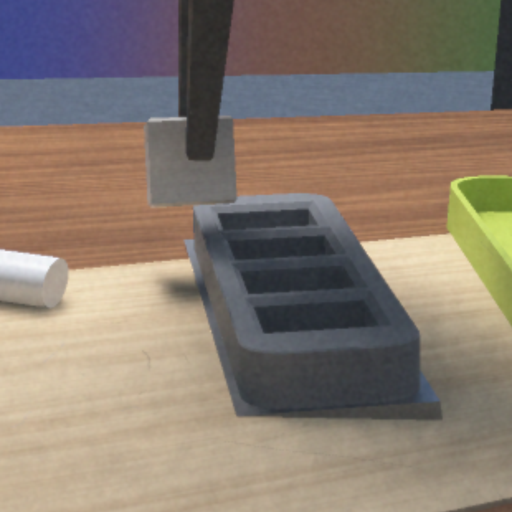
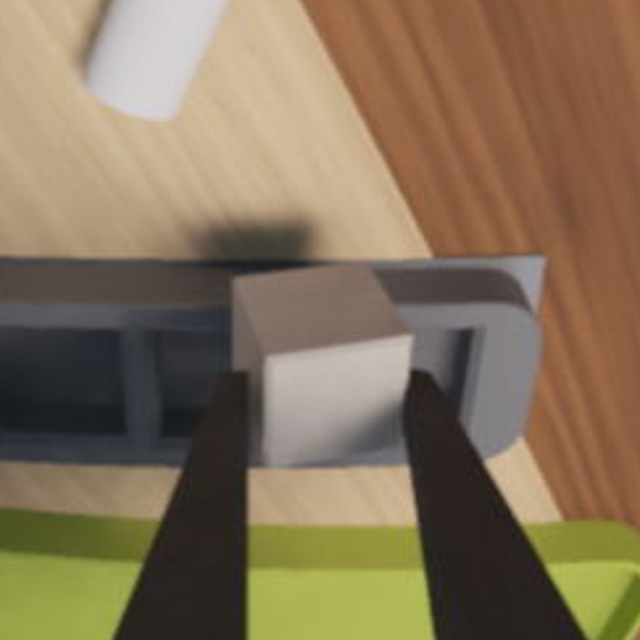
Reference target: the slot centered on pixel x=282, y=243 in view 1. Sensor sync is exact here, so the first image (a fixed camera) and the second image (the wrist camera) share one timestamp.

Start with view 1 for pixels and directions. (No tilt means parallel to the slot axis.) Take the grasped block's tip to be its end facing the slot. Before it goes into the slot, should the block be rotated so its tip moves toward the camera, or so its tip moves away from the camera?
It should be rotated so its tip moves away from the camera.
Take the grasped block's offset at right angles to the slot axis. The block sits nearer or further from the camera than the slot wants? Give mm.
Further, 11.2 mm.
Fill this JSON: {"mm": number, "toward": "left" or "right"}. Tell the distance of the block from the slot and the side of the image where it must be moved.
{"mm": 25.9, "toward": "right"}
